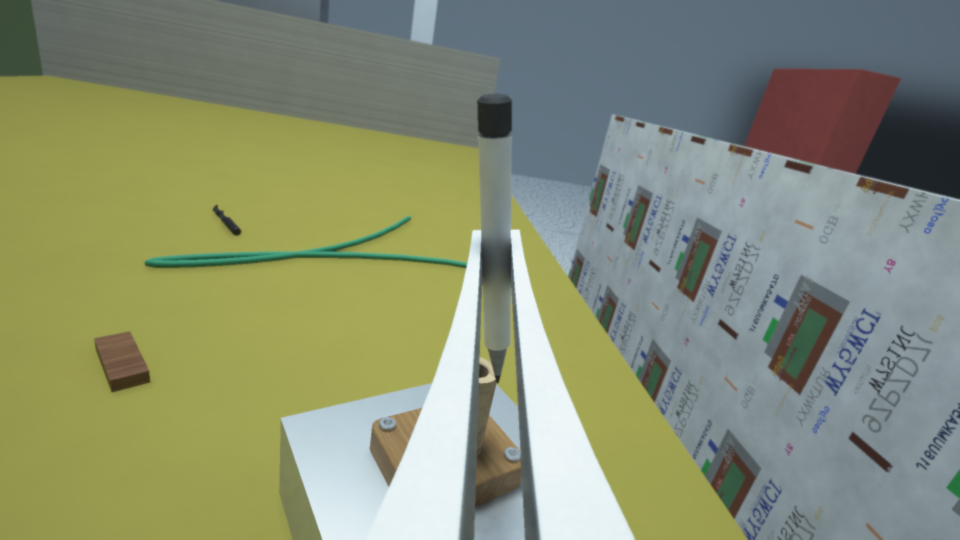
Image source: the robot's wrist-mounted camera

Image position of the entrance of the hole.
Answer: (476,369)
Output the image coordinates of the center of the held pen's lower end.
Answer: (497,382)
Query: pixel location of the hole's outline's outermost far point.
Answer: (478,362)
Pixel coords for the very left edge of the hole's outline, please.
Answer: (463,366)
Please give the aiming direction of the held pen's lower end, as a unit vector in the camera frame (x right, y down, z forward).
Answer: [0.03, 0.87, 0.49]
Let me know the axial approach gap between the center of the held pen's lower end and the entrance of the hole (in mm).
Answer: 1.2 mm
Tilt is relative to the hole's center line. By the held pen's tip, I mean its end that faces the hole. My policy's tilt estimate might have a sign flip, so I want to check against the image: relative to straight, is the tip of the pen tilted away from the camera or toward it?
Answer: The tip is tilted away from the camera.
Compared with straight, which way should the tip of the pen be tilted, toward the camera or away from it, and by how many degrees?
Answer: Toward the camera, 9.1°
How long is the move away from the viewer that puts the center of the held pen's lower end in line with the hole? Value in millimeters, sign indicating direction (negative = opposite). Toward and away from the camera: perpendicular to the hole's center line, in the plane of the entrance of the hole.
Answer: +6.6
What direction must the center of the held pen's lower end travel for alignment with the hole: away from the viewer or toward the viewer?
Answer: Away
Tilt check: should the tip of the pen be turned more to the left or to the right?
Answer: left
